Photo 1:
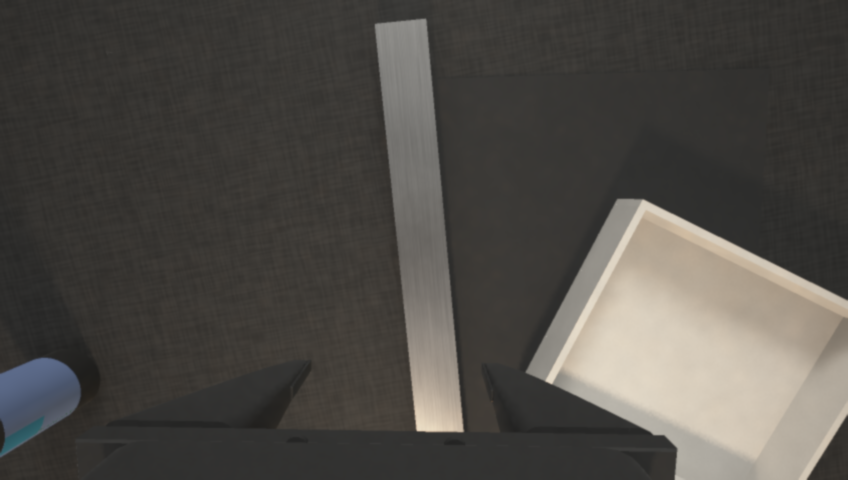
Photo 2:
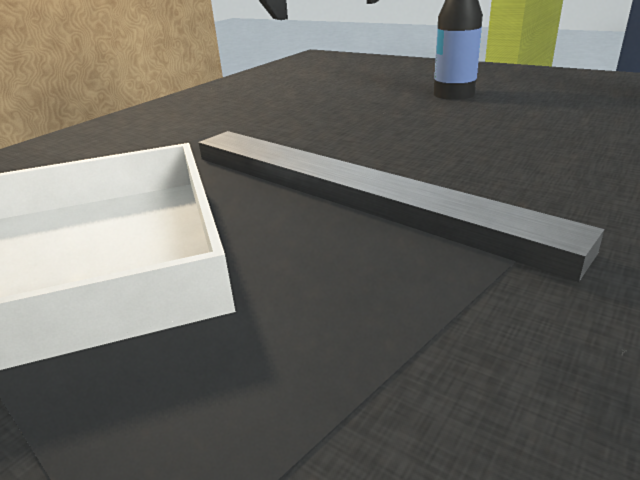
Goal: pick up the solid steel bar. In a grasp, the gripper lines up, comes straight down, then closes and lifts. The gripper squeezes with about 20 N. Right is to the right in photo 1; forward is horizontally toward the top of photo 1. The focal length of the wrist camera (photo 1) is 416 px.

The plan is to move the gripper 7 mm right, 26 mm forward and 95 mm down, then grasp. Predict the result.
It's held firmly, and lifts cleanly.

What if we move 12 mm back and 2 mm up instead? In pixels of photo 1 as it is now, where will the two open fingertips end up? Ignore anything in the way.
[311, 399] and [481, 401]

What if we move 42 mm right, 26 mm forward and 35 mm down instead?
[425, 277] and [566, 279]

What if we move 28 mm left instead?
[236, 364] and [406, 367]

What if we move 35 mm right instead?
[406, 365] and [575, 367]

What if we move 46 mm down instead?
[337, 325] and [468, 327]

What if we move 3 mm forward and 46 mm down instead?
[337, 319] and [468, 321]

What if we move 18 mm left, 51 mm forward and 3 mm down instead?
[259, 227] and [432, 229]

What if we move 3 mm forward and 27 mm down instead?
[328, 332] and [473, 334]
